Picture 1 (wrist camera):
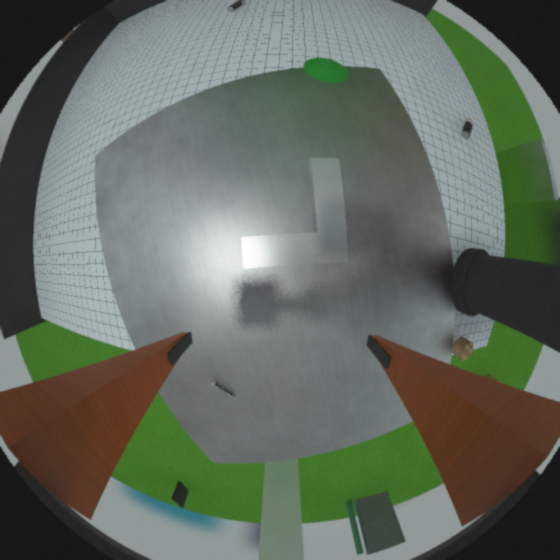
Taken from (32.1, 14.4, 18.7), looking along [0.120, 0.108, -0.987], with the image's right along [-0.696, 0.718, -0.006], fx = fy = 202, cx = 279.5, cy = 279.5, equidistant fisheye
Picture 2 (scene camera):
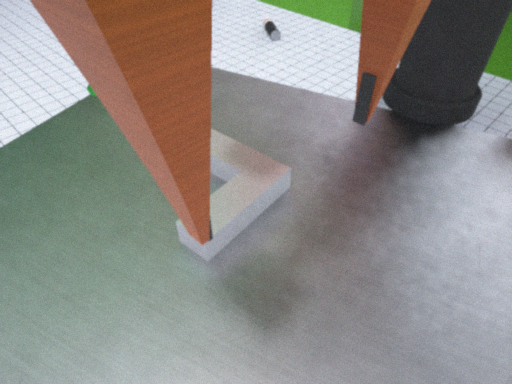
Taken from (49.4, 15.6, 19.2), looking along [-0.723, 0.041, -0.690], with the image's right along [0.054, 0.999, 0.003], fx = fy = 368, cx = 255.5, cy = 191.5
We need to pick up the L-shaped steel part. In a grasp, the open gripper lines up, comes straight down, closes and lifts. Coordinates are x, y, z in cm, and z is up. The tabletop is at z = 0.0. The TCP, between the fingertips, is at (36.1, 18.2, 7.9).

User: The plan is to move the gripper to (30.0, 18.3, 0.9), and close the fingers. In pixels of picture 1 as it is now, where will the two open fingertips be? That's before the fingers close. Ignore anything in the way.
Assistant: (266, 259) and (381, 263)

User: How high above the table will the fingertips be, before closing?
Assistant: 0.9 cm

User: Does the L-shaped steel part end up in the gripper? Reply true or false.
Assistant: false

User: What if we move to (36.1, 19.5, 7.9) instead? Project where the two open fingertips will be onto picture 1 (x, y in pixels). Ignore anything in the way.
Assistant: (207, 351) and (377, 351)

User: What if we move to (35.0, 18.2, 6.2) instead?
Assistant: (210, 317) and (369, 319)

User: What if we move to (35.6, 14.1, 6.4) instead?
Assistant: (163, 283) and (325, 287)

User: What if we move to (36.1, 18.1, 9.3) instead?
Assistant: (181, 346) and (375, 349)
